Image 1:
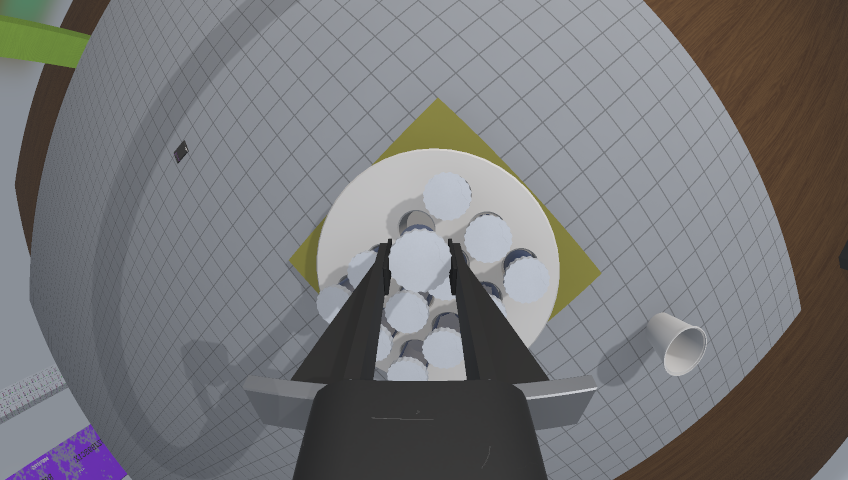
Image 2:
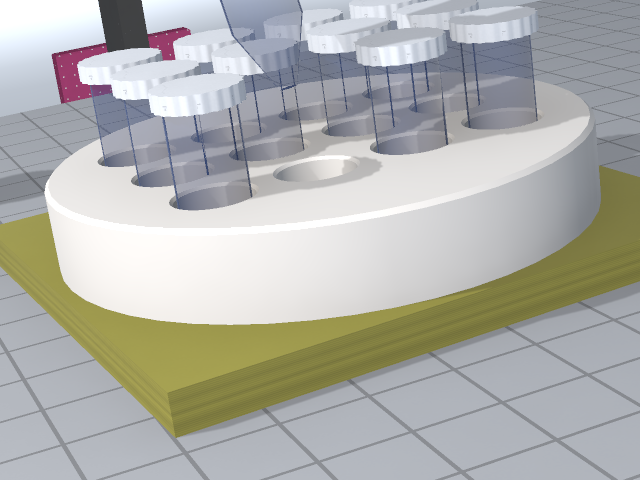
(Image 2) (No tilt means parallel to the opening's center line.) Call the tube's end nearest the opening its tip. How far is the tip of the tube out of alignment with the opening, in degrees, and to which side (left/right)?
10 degrees, right

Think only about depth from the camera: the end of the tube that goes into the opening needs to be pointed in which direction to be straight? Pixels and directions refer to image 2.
Away from the camera

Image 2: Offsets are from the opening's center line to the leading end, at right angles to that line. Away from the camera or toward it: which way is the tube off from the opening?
away

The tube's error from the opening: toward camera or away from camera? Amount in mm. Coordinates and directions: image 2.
Away from camera, 4.0 mm.

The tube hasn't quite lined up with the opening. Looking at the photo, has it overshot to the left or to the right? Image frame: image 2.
It has overshot to the left.

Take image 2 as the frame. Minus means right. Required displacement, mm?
-5.2 mm

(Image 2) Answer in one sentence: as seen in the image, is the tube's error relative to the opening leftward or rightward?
Its error is leftward.
